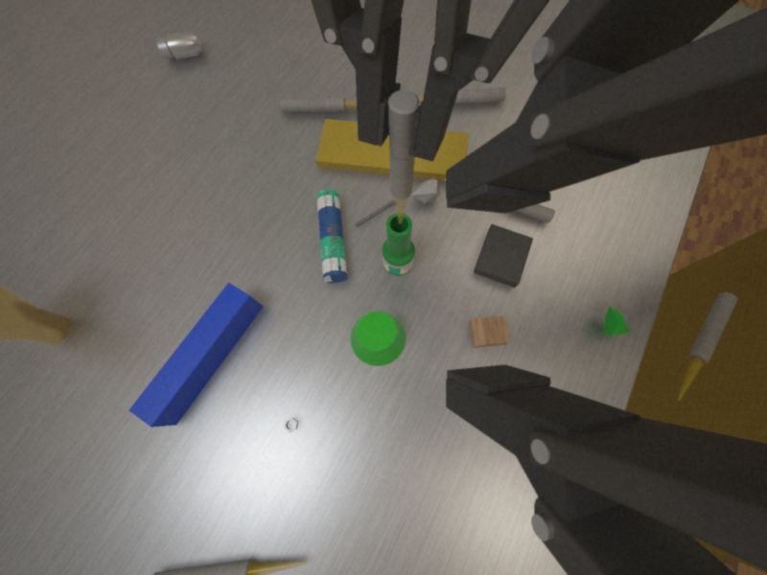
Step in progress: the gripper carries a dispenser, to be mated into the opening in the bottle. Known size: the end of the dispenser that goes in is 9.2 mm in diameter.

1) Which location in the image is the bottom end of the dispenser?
(400, 222)
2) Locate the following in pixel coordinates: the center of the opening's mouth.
(399, 224)
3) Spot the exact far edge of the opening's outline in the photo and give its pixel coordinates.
(399, 215)
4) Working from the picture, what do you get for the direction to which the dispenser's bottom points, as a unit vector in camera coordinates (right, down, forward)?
[0.01, 0.31, 0.95]
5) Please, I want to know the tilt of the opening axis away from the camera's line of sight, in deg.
28
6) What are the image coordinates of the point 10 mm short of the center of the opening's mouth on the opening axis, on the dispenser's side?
(399, 217)
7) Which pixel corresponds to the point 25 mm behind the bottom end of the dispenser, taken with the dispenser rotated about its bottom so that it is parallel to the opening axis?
(401, 203)
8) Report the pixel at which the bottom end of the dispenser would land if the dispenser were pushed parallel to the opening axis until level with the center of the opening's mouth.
(400, 229)
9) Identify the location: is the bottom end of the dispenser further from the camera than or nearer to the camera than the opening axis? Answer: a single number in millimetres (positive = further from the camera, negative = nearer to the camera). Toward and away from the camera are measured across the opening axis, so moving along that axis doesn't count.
-4.1
